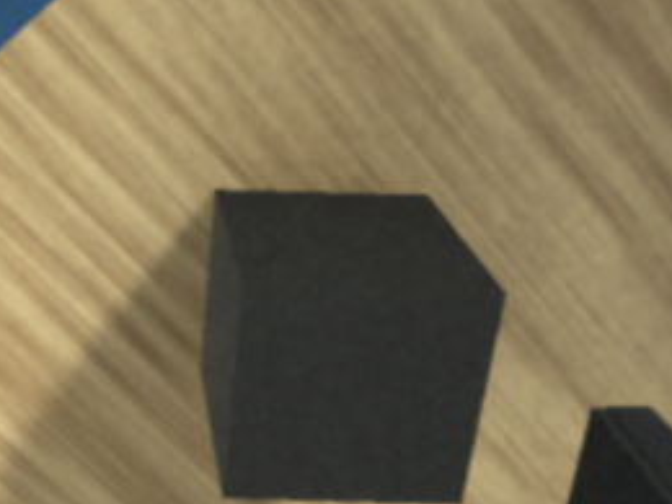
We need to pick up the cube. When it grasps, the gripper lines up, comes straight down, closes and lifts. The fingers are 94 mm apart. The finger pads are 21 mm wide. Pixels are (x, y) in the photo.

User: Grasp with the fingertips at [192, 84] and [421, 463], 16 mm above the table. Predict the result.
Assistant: It's held firmly, and lifts cleanly.
